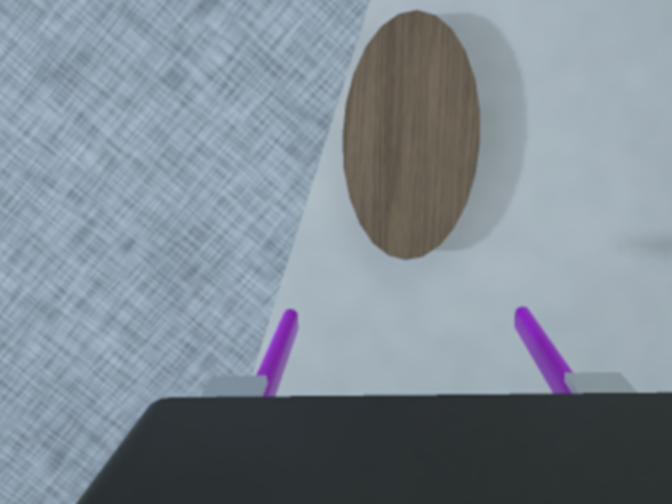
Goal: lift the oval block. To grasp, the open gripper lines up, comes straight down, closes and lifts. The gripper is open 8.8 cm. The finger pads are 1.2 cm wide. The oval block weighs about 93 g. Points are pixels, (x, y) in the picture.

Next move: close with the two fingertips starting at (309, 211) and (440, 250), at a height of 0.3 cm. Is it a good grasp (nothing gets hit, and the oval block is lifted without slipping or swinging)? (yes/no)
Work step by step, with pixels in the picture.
Way in: clear.
The fingers overlap it by 1.4 cm from their tips.
They meet a corner or a slope.
That's too steep for friction to hold.
Answer: no
